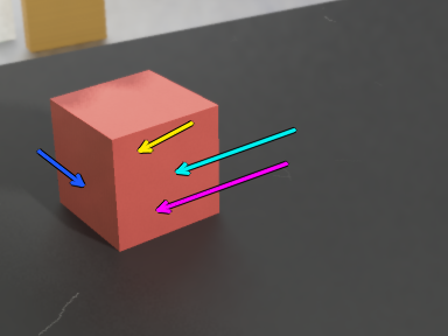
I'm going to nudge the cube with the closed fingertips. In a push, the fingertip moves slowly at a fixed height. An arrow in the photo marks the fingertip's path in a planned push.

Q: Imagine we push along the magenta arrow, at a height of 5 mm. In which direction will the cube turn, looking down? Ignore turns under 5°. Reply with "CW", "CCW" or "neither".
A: CW
